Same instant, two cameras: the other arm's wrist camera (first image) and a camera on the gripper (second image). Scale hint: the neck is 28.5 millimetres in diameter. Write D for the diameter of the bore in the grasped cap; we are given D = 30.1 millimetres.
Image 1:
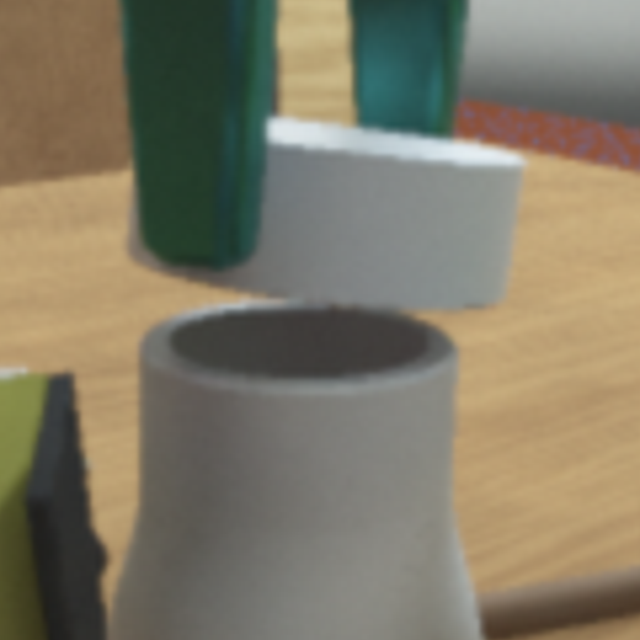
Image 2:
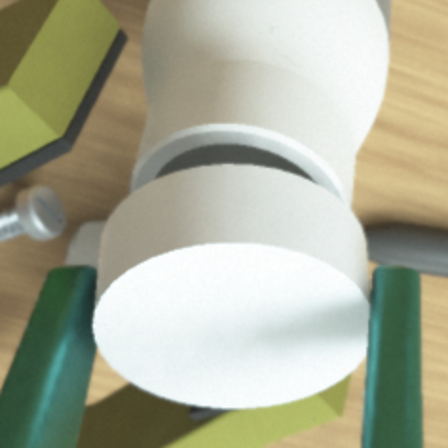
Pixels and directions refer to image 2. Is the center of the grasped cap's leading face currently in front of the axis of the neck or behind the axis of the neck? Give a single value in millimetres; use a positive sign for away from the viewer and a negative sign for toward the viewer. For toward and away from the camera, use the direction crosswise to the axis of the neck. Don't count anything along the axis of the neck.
2
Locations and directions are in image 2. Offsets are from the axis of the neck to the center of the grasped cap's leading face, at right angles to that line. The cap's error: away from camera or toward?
Away from the camera.
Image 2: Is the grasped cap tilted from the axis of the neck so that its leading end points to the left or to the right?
left
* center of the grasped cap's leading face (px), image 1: x=315, y=272
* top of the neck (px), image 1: x=298, y=339
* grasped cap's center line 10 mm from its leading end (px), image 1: x=329, y=158
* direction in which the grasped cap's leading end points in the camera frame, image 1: [-0.12, 0.97, 0.20]
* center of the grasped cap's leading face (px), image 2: x=235, y=257
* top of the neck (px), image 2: x=240, y=213
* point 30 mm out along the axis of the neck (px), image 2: x=208, y=406
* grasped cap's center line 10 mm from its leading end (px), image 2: x=236, y=321
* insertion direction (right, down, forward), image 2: [0.04, -0.81, 0.58]
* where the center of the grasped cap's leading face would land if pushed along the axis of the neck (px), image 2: x=241, y=222
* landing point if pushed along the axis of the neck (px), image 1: x=314, y=341
